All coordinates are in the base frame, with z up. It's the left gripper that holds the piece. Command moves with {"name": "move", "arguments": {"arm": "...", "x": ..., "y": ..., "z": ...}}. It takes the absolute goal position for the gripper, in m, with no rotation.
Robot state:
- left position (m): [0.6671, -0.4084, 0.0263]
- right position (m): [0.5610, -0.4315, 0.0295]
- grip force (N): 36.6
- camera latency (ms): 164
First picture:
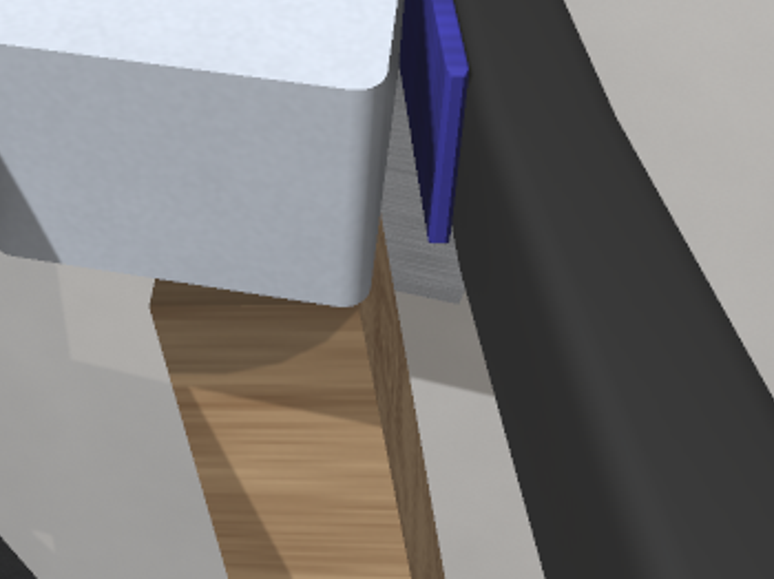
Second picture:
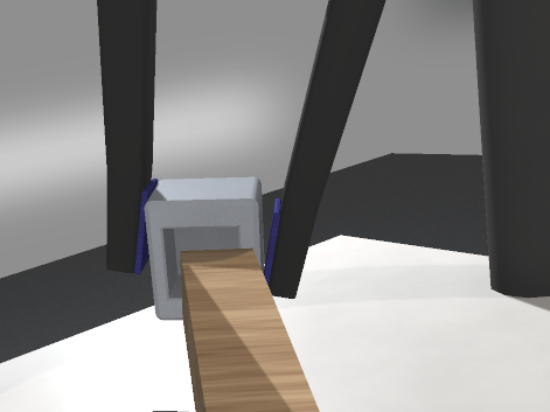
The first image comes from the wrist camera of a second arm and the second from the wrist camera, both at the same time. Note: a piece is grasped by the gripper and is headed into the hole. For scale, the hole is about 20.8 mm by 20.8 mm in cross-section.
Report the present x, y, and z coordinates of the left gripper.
[0.6671, -0.4084, 0.0263]
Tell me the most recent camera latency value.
164 ms
